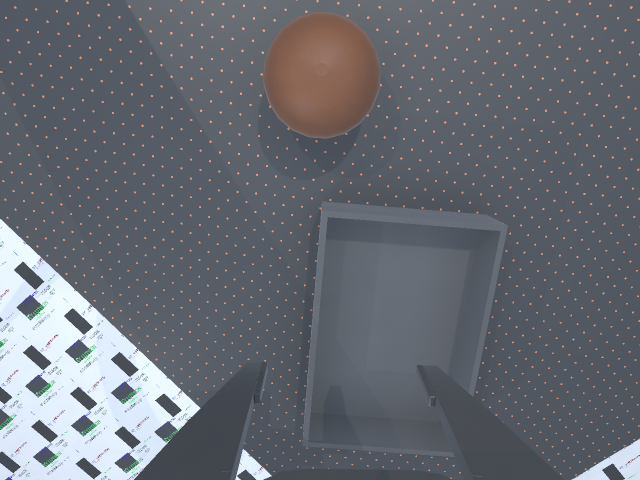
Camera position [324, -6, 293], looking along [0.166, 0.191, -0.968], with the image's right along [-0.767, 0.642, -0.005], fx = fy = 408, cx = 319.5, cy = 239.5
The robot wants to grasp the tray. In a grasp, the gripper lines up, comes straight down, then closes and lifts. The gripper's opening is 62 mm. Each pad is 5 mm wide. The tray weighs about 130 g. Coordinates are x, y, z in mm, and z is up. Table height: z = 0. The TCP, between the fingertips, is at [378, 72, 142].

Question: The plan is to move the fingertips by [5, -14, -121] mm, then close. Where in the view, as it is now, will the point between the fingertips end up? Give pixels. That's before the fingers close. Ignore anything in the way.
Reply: [315, 261]

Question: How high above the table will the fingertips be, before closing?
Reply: 21 mm

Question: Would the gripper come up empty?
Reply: No.

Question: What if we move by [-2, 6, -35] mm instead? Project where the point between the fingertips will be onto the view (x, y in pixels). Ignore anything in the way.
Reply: [348, 334]

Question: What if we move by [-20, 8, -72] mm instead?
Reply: [371, 289]

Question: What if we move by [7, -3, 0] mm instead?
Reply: [323, 372]

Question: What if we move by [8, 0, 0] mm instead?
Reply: [326, 378]
